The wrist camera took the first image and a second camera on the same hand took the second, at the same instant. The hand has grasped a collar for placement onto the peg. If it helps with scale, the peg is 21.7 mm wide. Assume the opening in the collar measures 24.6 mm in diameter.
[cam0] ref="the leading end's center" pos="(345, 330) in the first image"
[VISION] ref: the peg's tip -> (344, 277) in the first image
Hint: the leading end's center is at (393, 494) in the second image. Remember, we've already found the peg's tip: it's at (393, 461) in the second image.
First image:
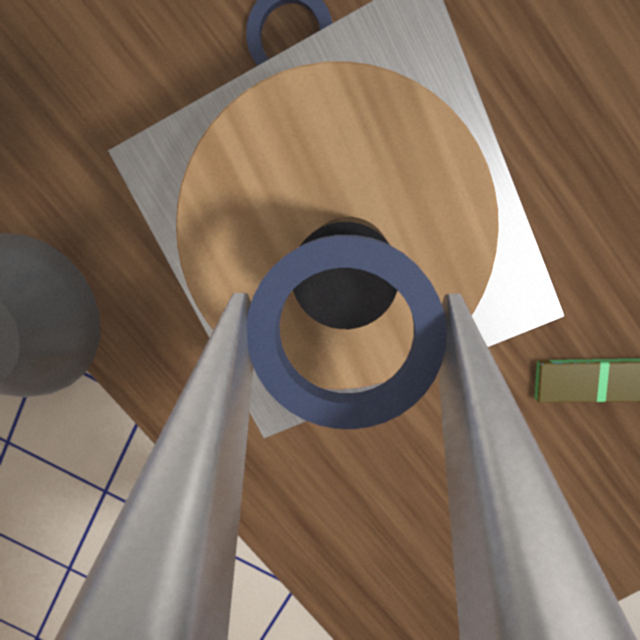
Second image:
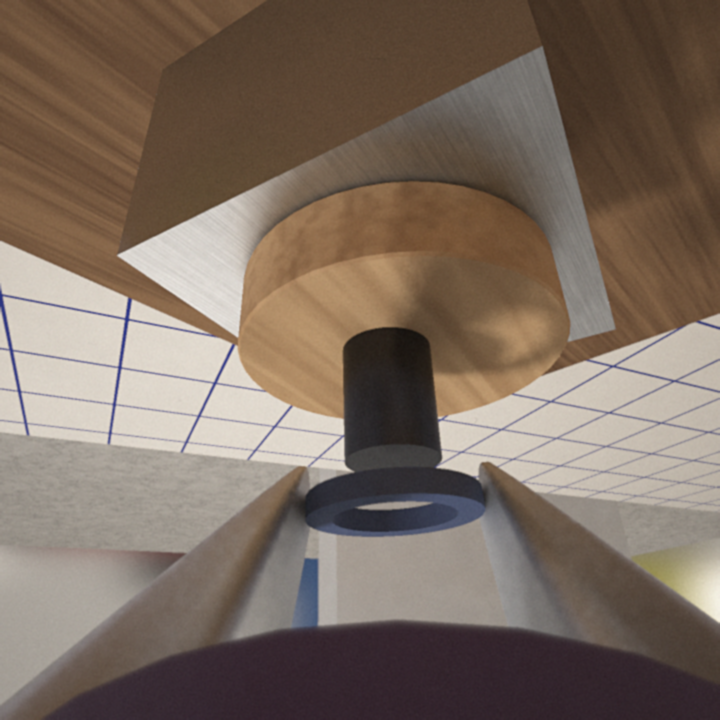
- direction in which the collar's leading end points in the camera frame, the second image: [-0.05, -0.87, 0.49]
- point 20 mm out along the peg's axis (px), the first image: (341, 296)

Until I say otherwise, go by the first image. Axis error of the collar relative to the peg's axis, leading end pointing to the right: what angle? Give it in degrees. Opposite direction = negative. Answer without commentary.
0.9
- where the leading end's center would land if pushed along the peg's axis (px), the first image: (347, 318)
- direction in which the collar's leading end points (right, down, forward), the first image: [0.10, -0.24, 0.97]

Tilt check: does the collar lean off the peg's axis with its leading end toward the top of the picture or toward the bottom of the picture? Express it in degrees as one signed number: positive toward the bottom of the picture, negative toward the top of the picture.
0.0

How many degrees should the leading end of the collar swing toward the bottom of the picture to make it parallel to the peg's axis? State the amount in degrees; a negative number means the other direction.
0.0
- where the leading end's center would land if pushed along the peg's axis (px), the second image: (390, 448)

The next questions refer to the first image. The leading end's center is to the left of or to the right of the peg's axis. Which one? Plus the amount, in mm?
1 mm right

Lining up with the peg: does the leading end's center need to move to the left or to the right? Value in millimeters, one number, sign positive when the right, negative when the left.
-1
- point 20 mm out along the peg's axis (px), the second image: (399, 556)
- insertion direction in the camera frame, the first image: [0.08, -0.24, 0.97]

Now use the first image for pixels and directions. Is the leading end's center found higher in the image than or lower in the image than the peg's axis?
lower

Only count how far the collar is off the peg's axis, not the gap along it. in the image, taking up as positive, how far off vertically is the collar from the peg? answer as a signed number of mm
-8 mm

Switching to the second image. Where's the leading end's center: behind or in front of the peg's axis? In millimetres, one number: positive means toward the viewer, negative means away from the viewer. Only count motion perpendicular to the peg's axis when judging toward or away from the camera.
8

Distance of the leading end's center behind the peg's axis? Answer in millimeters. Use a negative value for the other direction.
-8
